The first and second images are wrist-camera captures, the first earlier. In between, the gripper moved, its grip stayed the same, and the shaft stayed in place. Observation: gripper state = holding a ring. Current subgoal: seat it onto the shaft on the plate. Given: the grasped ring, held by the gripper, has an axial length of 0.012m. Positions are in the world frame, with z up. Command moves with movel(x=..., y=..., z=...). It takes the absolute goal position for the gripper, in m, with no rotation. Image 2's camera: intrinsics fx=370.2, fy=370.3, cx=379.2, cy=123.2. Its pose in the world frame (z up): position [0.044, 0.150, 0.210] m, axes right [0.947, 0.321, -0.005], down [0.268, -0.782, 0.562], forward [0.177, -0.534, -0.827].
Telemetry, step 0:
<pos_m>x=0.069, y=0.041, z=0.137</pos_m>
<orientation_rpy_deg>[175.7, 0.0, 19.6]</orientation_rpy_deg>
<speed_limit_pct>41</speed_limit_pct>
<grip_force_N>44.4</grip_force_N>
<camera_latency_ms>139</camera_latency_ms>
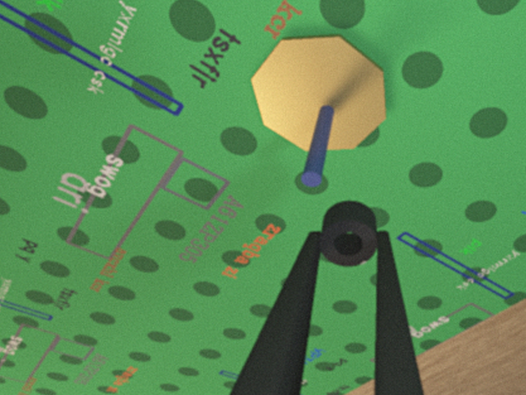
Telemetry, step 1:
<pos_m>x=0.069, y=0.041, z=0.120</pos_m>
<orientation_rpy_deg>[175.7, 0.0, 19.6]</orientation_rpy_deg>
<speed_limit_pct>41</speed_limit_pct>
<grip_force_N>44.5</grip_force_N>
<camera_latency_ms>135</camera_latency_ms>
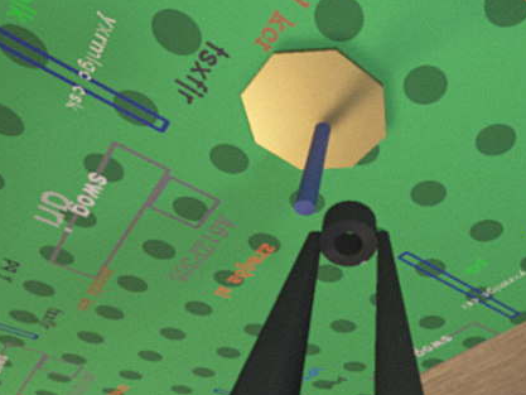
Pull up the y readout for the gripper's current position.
0.041
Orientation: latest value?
[175.7, 0.0, 19.6]
